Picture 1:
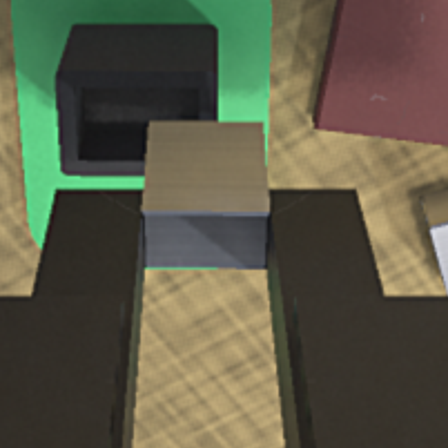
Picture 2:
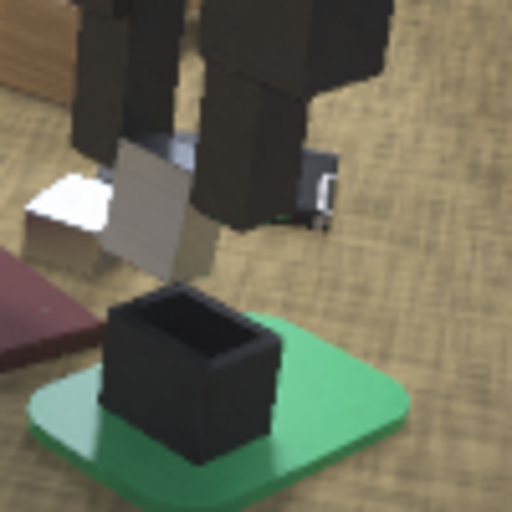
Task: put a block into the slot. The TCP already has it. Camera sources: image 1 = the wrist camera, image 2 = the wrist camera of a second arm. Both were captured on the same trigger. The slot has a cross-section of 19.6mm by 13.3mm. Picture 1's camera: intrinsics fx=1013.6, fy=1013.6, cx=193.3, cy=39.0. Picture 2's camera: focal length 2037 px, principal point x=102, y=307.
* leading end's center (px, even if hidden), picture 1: x=206, y=147
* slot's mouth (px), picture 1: x=137, y=125
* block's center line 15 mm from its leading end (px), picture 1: x=205, y=215
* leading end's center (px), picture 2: x=154, y=262
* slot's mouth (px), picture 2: x=195, y=324
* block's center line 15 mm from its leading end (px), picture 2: x=172, y=181
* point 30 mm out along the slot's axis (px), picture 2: x=215, y=163
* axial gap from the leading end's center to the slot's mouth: 7.0 mm
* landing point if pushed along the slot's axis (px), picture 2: x=149, y=298
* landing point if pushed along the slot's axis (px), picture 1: x=206, y=125

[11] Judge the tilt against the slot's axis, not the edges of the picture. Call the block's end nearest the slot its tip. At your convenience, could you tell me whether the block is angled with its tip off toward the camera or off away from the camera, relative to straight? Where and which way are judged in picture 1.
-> Toward

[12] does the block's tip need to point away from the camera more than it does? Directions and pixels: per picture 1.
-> yes

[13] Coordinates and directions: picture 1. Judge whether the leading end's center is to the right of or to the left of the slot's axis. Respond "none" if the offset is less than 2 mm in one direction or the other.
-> right

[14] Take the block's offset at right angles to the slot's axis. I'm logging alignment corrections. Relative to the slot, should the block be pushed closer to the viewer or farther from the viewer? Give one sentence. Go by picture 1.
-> It should be pushed farther from the viewer.

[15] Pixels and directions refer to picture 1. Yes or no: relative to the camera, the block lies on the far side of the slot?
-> No

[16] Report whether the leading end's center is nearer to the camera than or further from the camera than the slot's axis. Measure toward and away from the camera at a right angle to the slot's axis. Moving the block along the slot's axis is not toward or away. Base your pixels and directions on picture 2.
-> further

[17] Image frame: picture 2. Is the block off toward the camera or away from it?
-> away
